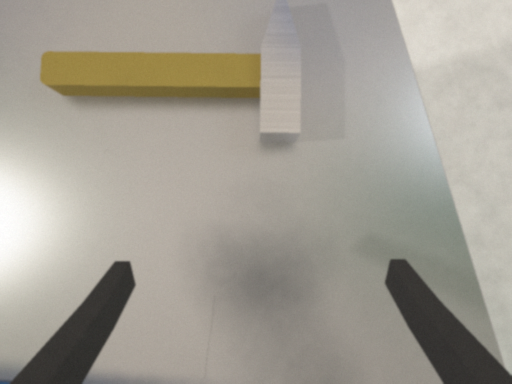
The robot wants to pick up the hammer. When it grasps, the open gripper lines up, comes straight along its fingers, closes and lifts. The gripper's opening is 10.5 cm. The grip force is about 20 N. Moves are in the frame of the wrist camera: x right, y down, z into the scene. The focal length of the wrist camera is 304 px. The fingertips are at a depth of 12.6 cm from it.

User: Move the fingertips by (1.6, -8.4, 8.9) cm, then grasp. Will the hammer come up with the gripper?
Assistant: Yes

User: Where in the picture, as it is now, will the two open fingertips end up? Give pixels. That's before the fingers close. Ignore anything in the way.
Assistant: (206, 121) and (354, 120)

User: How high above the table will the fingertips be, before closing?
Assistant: 0.9 cm
